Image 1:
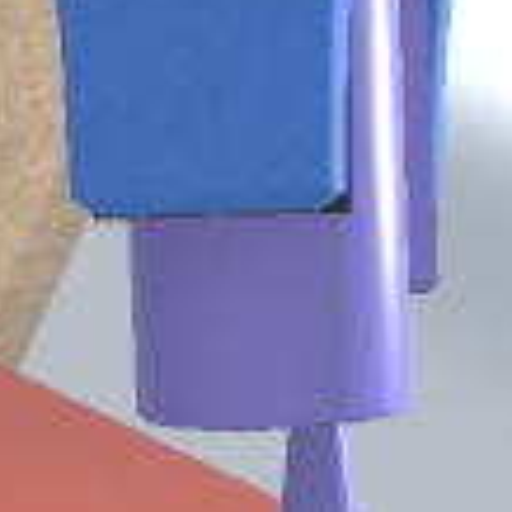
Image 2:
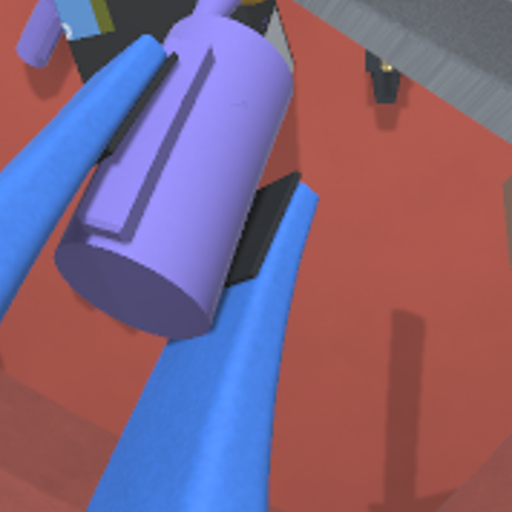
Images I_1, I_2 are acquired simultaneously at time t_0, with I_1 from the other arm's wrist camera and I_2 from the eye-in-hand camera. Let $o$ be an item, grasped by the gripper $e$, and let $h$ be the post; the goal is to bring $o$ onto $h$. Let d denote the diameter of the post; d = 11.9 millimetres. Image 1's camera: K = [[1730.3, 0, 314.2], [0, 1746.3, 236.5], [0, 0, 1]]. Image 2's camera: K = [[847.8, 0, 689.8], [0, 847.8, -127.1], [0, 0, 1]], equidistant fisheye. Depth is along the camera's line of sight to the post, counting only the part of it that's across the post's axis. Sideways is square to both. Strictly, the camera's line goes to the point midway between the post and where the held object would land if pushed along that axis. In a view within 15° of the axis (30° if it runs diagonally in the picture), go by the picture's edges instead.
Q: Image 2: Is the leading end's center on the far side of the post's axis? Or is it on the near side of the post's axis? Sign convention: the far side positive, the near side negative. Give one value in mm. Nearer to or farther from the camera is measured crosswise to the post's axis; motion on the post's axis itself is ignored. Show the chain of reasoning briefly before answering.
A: Image 2: leading end at [229, 66], post at [202, 26]
Image 1: leading end at [274, 410], post at [317, 415]
Let g be the gap along the axis, d the offset away from image 2's camera, and s the offset to the right in image 2
s ≈ 5.2 mm
In image 2 it looks 2.3 mm out along the axis: 0.75 g + 0.66 d - 0.02 s = 2.3
In image 1 it looks -2.6 mm across the axis (right is positive): -1.0 d = -2.6
Solving: g = 0.9 mm, d = 2.6 mm
Answer: 2.6
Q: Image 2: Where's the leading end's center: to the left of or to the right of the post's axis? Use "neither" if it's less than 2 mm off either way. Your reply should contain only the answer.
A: Right
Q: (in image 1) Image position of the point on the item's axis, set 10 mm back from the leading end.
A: [268, 245]
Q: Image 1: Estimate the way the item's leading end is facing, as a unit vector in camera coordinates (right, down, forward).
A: [0.04, 1.00, 0.03]
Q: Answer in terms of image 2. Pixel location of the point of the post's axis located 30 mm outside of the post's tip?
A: [96, 224]
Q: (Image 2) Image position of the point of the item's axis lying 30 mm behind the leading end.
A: [138, 273]
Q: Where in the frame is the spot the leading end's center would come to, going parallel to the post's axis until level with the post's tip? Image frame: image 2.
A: [232, 61]
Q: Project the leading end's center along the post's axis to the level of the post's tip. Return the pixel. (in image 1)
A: [275, 426]
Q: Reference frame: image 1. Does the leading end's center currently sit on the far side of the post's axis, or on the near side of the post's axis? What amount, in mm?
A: Near side, 5.1 mm
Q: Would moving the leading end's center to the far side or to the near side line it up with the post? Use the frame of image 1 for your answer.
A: Far side
